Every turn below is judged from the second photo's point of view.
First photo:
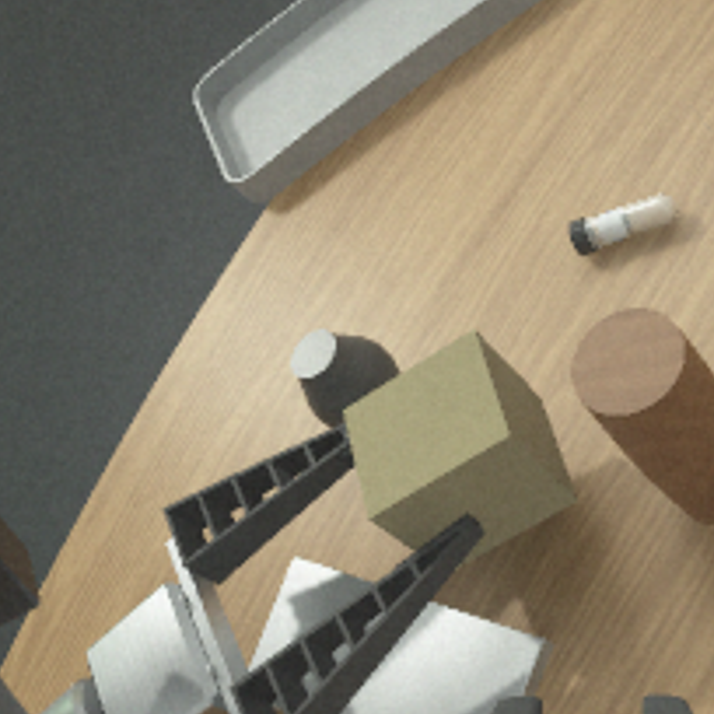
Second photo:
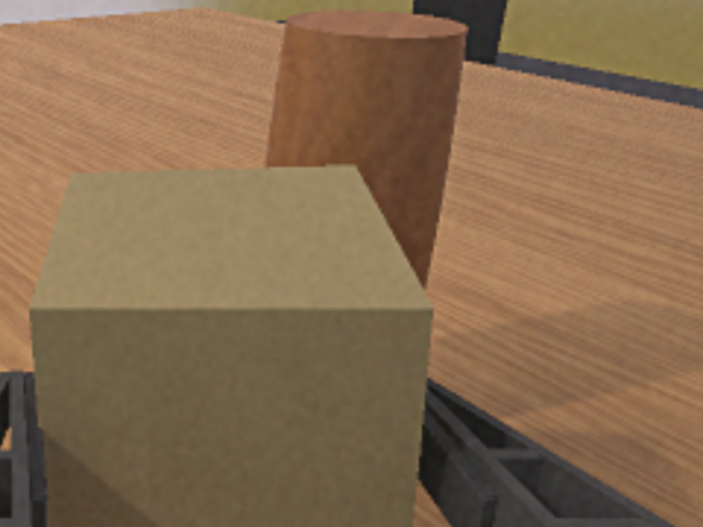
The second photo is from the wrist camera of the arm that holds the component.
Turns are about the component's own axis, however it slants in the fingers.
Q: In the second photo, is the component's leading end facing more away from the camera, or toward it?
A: Away
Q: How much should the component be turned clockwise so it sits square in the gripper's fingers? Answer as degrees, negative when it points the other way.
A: +5
